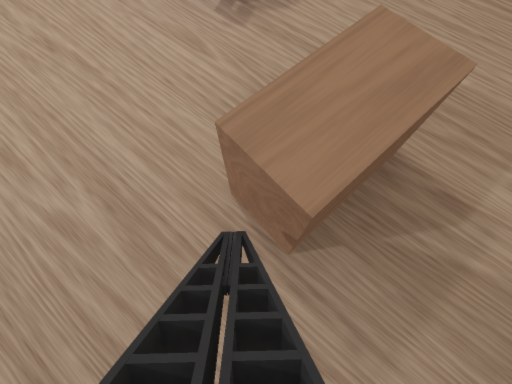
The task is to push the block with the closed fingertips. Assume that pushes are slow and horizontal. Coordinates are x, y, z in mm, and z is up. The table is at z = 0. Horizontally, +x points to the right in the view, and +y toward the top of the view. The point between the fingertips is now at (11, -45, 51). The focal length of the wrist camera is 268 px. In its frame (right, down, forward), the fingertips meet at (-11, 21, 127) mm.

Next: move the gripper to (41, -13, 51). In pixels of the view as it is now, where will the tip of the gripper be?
(293, 175)

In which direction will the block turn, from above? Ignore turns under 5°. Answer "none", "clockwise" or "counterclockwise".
none
